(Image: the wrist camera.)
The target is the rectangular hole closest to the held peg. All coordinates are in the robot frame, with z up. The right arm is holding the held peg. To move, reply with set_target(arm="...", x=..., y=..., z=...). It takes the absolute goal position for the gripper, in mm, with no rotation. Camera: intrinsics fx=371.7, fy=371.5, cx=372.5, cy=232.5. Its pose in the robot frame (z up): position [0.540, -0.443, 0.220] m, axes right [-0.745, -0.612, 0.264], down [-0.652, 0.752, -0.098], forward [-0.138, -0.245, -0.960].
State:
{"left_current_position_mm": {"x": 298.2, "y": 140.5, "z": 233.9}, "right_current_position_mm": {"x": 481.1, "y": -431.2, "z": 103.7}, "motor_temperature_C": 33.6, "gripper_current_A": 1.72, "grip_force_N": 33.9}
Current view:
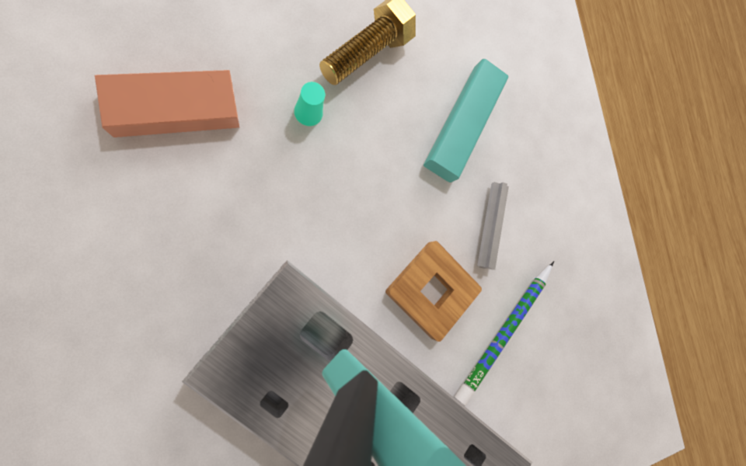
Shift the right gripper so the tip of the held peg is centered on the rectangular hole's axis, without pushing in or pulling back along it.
set_target(arm="right", x=491.2, y=-436.6, z=103.7)
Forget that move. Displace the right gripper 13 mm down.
set_target(arm="right", x=481.1, y=-431.2, z=90.7)
